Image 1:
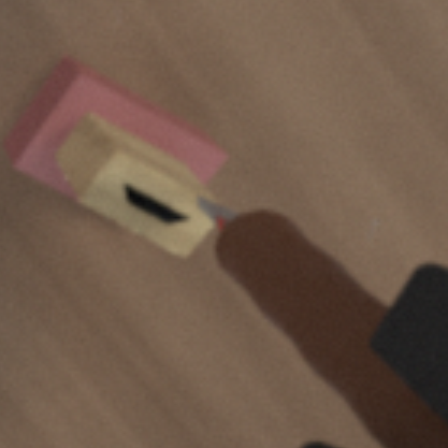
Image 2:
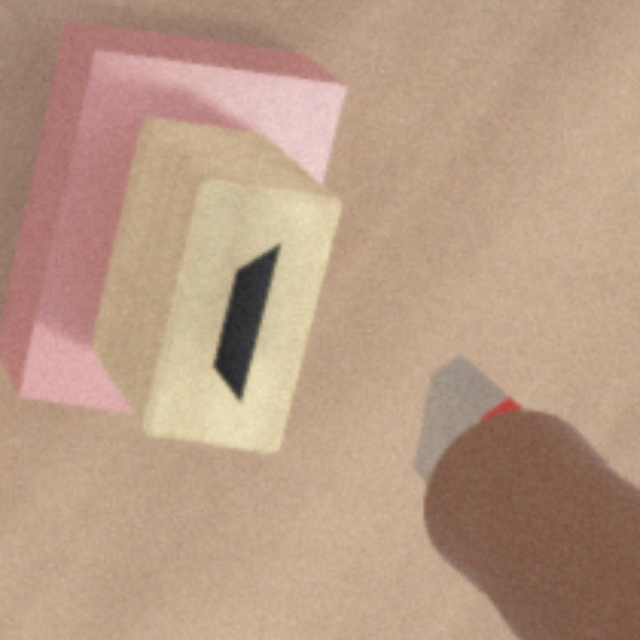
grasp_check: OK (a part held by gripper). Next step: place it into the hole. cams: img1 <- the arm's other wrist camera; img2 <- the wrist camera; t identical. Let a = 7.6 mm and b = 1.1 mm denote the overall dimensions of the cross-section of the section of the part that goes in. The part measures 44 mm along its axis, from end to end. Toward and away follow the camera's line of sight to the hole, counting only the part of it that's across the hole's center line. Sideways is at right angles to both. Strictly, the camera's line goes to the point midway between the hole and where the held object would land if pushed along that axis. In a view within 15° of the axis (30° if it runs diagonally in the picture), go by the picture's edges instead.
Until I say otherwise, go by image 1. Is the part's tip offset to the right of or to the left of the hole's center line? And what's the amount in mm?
5.7 mm right
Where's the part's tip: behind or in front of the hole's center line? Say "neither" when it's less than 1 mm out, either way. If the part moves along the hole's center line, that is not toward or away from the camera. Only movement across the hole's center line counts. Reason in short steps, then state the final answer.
Image 1: tip at (222, 211), hole at (152, 207)
Image 2: tip at (433, 421), hole at (242, 321)
Let g be the gap along the axis, d the offset away from image 1's camera, and s the offset to the right in image 1
s ≈ 5.7 mm
In image 1 it looks 3.8 mm out along the axis: 0.56 g + 0.83 d - 0.03 s = 3.8
In image 2 it looks 4.0 mm across the axis (right is positive): -0.94 d + 0.33 s = 4.0
Solving: g = 10.4 mm, d = -2.3 mm
Final answer: In front
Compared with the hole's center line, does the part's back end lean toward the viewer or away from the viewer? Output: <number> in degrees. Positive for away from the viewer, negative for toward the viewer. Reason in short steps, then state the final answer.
If it were straight, the part would be seen about 36° from end-on
It's seen about 36° from end-on
Its back end leans 36 - 36 = 0°
Final answer: 0
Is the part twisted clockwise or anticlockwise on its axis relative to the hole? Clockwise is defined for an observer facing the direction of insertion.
Anticlockwise
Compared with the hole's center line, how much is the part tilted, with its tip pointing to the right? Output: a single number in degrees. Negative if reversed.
-3
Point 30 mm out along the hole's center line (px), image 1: (269, 373)
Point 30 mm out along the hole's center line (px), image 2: (477, 602)
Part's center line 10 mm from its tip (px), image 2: (535, 520)
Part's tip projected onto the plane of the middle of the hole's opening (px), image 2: (354, 338)
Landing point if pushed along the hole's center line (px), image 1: (184, 166)
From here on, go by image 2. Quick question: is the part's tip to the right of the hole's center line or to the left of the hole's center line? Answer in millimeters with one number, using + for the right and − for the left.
6.1
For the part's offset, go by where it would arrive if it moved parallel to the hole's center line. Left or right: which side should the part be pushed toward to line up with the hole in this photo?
left
